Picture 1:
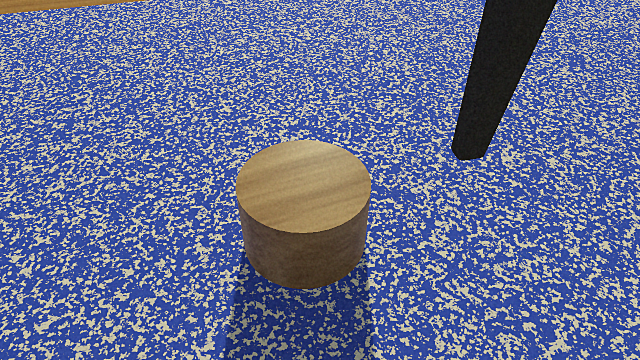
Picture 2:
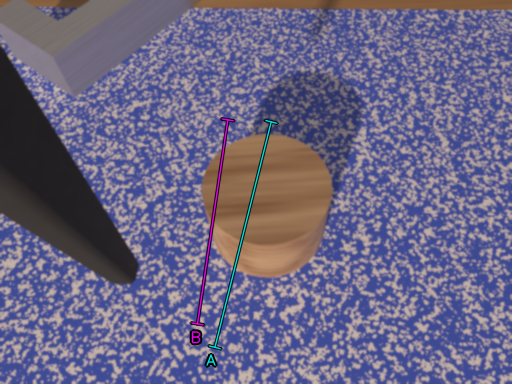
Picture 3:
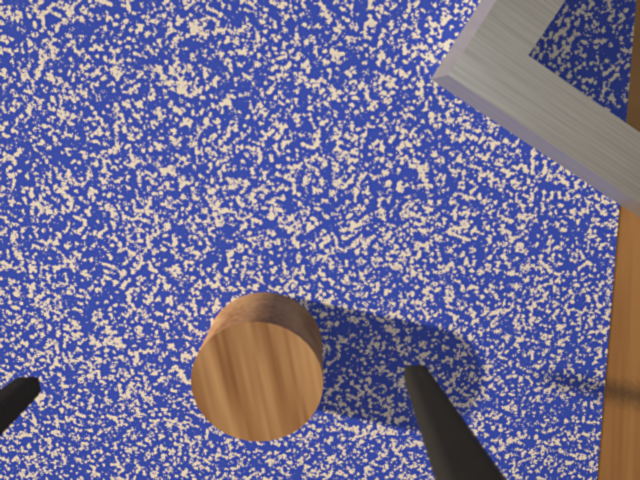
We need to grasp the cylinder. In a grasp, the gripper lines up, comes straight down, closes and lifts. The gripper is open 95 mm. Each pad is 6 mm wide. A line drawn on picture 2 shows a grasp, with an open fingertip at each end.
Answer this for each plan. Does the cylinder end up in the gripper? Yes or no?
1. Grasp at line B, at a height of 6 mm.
No
